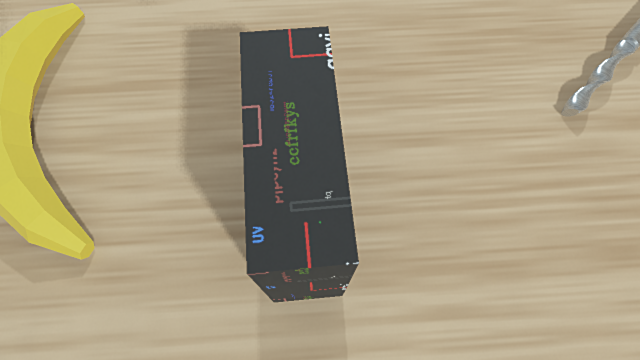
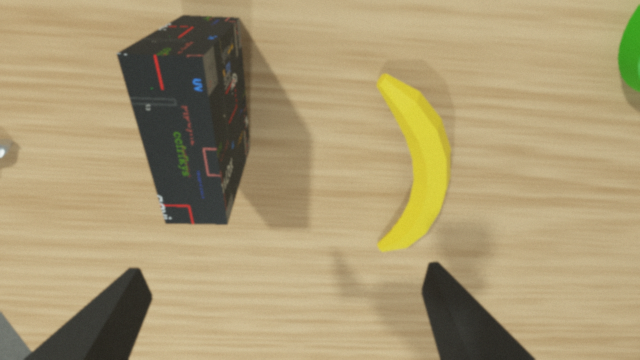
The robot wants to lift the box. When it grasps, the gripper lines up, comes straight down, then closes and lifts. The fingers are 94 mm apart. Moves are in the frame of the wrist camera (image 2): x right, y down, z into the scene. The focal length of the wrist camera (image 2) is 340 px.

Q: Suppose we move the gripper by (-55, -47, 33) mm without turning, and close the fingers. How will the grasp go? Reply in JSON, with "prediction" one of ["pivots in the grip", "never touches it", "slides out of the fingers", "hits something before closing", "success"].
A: {"prediction": "never touches it"}

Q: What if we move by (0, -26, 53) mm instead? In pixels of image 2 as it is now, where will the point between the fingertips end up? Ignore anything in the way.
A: (297, 195)

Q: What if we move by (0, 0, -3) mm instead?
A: (285, 281)

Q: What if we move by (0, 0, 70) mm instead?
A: (299, 241)
